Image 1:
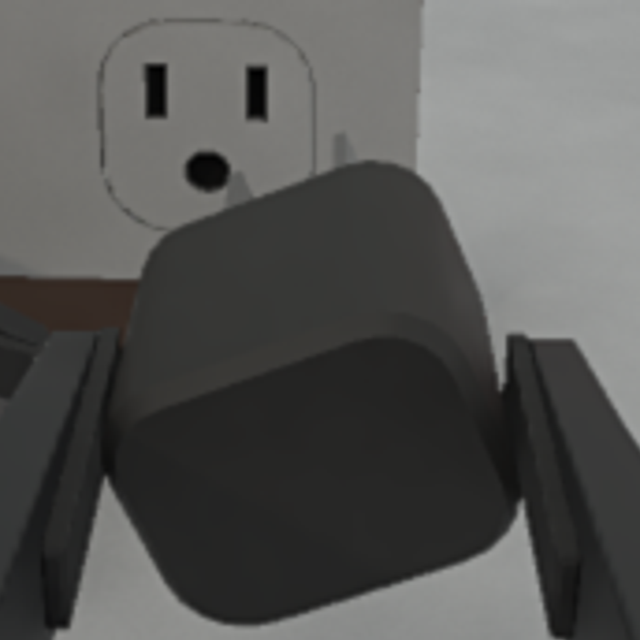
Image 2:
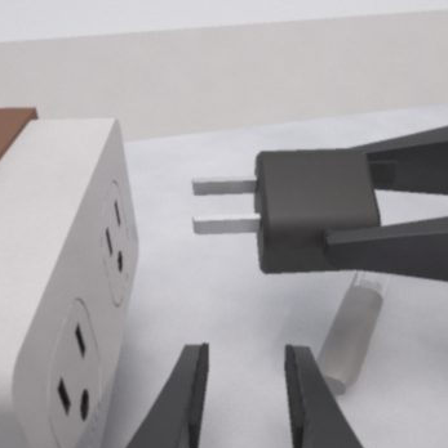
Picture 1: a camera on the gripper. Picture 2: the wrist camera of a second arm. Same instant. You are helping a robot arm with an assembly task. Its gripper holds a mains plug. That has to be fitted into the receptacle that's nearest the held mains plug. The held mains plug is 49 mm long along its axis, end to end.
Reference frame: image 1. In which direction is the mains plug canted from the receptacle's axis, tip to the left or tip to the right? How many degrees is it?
1 degree left
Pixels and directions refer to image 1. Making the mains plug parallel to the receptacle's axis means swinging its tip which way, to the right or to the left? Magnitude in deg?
1 degree right
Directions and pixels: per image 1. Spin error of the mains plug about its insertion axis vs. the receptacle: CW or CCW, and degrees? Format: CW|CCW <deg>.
CCW 23
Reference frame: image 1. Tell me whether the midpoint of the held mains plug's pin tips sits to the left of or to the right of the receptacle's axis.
right
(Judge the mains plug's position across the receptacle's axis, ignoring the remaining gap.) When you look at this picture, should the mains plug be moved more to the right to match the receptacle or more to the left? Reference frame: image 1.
left
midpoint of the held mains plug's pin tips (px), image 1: (315, 212)
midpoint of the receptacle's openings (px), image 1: (206, 129)
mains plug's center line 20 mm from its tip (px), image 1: (313, 304)
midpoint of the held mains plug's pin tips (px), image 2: (193, 215)
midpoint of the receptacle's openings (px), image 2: (116, 243)
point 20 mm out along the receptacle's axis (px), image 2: (194, 241)
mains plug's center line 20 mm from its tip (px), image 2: (264, 213)
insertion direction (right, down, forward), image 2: [-1.00, 0.03, -0.03]
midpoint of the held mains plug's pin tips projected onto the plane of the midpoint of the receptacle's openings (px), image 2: (125, 217)
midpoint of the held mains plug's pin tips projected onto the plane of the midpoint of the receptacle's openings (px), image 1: (319, 142)
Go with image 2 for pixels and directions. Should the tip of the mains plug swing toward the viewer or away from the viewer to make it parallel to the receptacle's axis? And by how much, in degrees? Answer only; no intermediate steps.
1 degree away
